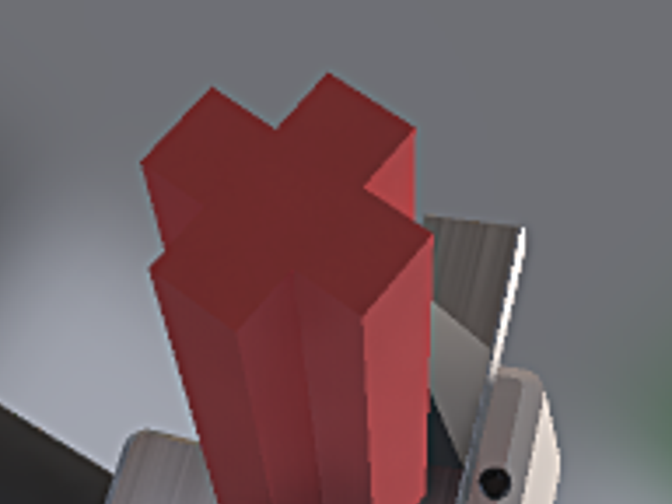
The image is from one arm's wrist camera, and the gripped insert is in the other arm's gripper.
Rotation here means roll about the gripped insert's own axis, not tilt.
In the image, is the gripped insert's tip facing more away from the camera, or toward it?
toward

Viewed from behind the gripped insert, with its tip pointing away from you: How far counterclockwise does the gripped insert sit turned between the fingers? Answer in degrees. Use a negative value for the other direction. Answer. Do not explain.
24

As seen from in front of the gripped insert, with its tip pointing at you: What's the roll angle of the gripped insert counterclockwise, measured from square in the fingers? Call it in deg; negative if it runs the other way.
-24

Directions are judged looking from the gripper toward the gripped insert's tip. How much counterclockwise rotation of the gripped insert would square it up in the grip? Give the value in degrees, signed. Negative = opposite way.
-24

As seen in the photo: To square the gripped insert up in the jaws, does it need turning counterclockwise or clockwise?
counterclockwise
